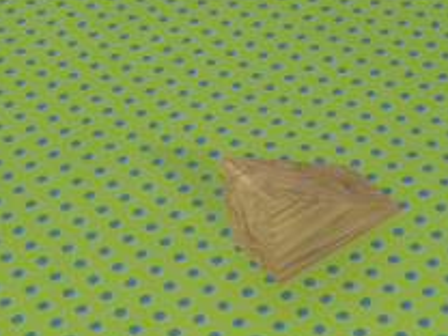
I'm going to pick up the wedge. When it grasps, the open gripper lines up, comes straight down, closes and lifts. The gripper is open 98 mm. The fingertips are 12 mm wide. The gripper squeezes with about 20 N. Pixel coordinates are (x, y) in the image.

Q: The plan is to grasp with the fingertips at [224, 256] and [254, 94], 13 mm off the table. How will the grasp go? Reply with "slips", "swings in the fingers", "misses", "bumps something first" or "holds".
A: slips
